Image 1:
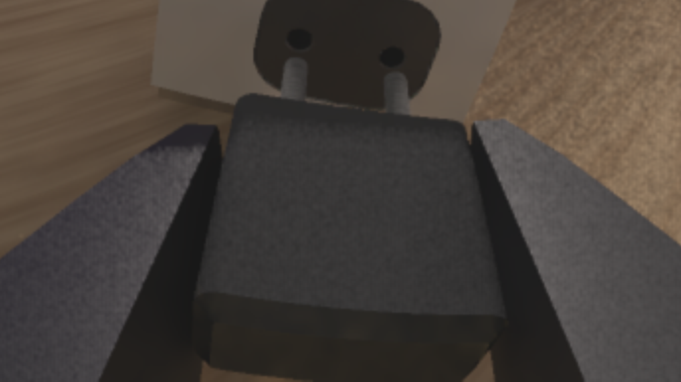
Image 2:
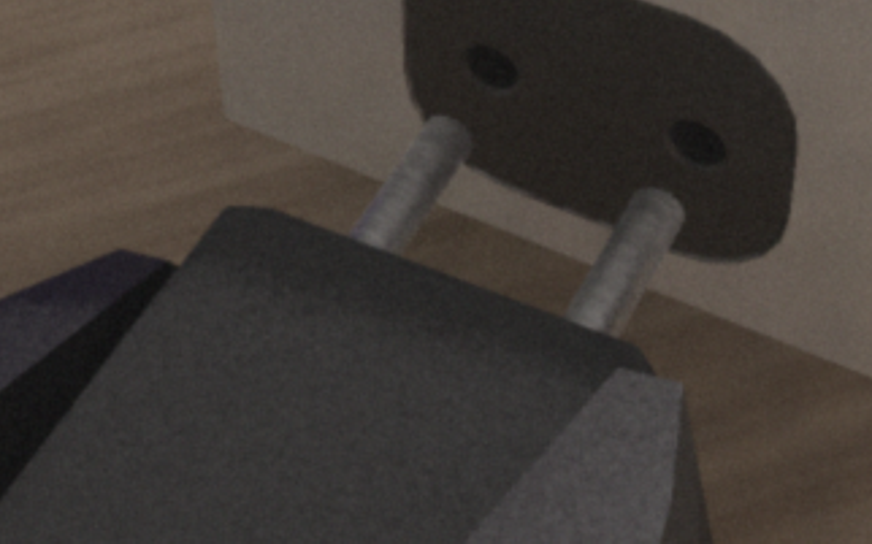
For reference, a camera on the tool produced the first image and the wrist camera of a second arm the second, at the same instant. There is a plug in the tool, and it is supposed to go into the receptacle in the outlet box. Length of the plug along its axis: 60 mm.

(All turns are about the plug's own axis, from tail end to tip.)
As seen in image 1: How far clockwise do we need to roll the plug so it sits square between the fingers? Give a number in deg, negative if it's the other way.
-11.7
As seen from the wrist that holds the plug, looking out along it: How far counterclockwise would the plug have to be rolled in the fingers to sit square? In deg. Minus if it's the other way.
11.7
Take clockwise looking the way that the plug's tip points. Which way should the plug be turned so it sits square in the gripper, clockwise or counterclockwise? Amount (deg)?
Counterclockwise, 11.7°
